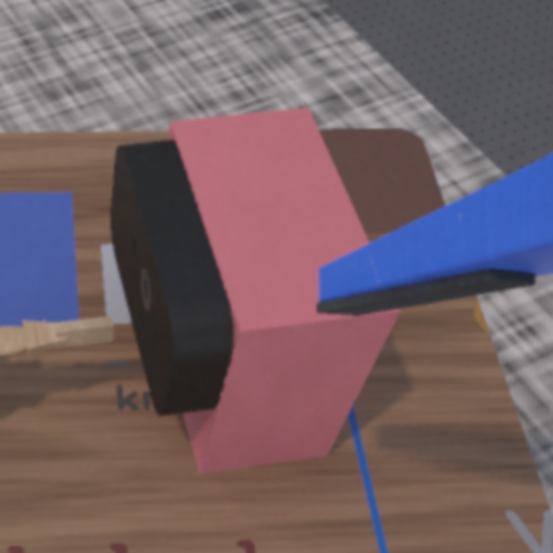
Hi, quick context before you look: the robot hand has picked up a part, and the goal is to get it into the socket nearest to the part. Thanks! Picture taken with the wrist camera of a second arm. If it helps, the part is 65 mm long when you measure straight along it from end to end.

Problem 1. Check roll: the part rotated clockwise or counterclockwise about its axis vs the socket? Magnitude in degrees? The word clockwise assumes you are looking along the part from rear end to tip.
Can't tell exactly from this view: somewhere between 23 deg clockwise and 11 deg counterclockwise. A closer look or another angle would help.
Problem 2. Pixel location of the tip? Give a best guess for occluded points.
(112, 327)
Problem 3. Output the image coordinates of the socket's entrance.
(141, 324)
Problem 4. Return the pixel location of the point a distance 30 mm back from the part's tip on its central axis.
(7, 340)
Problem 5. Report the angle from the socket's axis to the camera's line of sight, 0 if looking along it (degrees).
79 deg
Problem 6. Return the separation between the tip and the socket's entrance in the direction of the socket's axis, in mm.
8.3 mm
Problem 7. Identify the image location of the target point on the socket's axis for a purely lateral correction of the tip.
(112, 327)
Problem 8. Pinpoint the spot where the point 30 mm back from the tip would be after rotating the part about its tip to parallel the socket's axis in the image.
(7, 340)
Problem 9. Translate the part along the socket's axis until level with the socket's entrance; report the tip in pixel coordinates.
(141, 324)
